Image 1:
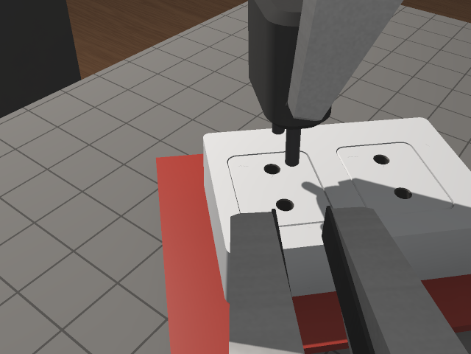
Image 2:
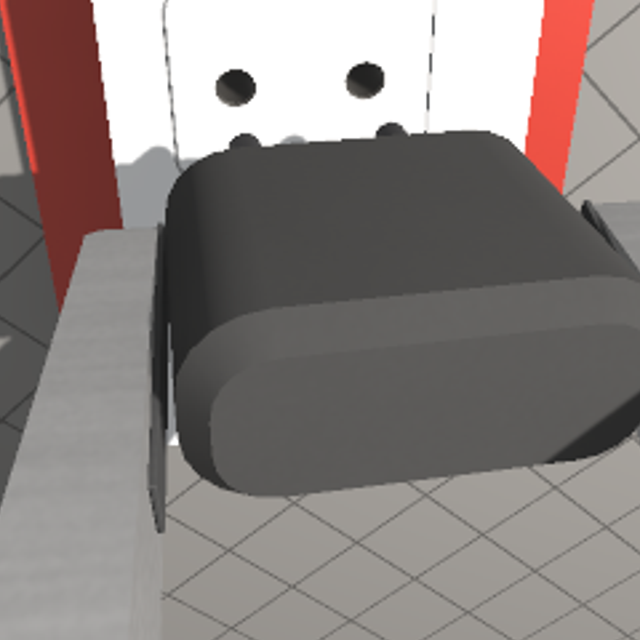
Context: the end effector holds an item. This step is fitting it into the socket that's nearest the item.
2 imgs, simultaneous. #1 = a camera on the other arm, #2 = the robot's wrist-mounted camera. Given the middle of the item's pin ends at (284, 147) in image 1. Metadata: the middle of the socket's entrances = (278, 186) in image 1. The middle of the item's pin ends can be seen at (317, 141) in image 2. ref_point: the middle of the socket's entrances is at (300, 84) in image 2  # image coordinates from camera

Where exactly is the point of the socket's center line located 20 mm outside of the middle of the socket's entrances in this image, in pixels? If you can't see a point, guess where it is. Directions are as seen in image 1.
(283, 138)

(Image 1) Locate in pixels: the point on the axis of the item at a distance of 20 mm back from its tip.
(286, 91)

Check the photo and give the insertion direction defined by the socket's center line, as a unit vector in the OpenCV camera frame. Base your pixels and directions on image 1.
[-0.03, 0.77, 0.64]

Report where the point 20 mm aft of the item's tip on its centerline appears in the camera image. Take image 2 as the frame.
(352, 219)

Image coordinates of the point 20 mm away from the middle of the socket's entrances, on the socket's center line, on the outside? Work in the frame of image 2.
(317, 148)

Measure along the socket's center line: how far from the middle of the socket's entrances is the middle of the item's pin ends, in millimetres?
16.3 mm

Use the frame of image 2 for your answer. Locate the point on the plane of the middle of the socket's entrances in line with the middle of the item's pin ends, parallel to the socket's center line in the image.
(303, 89)

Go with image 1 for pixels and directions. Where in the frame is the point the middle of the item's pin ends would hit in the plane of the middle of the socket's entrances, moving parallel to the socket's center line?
(280, 185)

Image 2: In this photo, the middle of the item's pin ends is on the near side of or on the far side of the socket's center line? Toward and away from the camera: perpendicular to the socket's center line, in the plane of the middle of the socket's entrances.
far side

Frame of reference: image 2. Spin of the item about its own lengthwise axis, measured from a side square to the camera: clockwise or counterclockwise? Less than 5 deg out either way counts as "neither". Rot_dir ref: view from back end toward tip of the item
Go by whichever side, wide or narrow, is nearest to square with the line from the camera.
clockwise

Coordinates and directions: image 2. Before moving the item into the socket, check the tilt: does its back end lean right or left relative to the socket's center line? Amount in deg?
4 deg right

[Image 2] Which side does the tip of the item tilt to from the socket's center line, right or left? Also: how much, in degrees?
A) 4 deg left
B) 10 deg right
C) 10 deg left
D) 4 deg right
A

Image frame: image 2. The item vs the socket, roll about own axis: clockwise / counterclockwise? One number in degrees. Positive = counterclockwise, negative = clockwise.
-1

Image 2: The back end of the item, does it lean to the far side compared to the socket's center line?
no

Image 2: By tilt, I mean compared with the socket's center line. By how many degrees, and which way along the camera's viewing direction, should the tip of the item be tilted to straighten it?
2° toward the camera
